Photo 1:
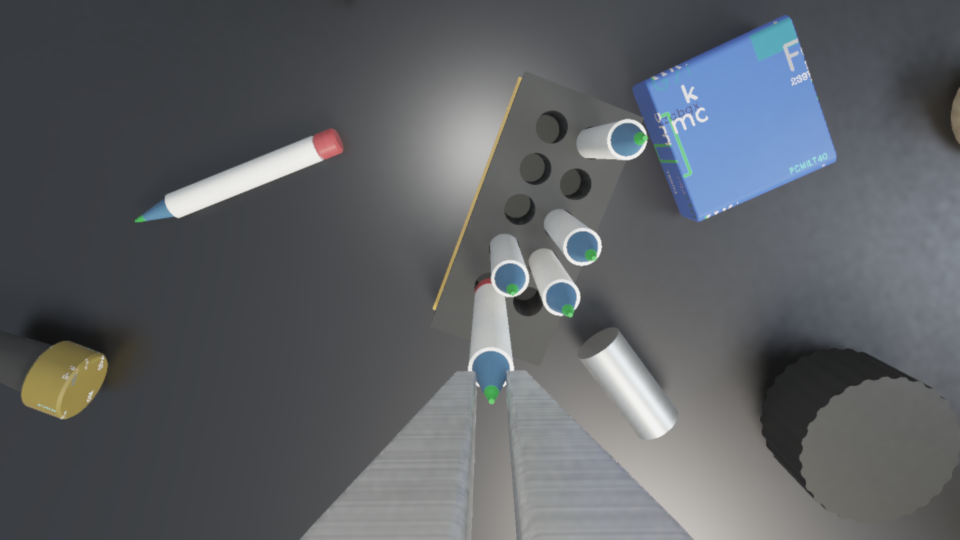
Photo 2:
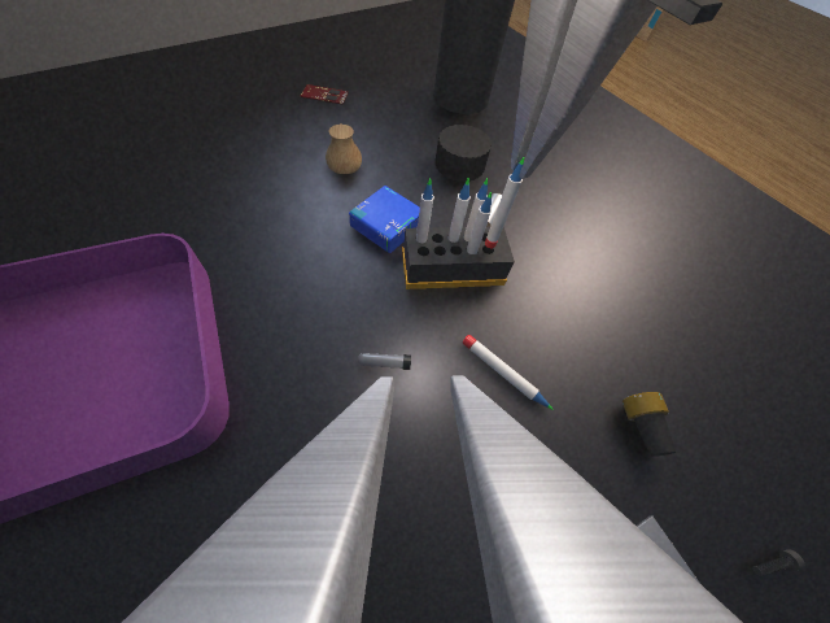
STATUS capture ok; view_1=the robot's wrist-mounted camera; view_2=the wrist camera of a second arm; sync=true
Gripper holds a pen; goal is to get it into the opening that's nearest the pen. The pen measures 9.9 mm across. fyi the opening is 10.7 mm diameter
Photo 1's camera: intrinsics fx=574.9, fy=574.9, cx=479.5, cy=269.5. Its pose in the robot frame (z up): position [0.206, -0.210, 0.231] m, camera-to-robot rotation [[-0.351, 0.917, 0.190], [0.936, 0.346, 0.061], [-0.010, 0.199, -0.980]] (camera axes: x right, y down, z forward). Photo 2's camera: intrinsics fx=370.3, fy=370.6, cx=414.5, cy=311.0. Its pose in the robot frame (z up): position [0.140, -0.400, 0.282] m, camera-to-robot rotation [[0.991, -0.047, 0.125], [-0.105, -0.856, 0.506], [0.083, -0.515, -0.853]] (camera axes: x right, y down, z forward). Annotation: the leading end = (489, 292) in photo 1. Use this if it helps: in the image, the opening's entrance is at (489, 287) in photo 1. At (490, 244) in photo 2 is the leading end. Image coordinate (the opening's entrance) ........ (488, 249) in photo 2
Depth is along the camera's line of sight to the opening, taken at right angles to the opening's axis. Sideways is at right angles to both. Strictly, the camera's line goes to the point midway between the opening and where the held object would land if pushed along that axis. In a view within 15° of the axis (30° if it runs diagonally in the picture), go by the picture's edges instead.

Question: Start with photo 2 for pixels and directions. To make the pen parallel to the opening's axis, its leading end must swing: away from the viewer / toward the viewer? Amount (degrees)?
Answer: 0°
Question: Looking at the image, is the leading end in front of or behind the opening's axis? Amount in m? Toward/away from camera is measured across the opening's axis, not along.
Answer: Behind, 0.0001 m
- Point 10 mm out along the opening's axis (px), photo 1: (489, 294)
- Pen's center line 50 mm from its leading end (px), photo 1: (490, 338)
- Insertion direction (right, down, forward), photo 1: [0.01, -0.20, 0.98]
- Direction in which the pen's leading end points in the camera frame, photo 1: [0.01, -0.20, 0.98]
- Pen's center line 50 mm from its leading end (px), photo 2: (507, 200)
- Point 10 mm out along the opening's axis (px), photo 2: (491, 241)
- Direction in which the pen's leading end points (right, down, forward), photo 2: [-0.08, 0.51, 0.85]
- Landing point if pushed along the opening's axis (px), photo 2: (488, 249)
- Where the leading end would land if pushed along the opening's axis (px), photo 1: (489, 287)
